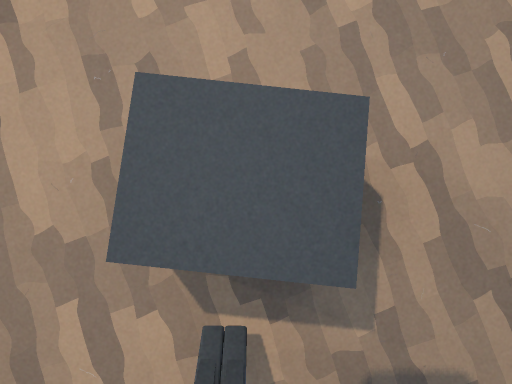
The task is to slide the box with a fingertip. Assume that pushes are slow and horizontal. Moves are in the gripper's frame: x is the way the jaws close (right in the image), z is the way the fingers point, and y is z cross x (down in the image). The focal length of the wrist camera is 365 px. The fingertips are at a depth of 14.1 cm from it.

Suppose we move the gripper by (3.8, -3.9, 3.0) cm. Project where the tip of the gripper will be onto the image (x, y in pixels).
(320, 207)

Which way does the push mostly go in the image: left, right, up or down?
up

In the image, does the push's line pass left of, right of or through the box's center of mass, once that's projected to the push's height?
Right of it

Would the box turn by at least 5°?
Yes.
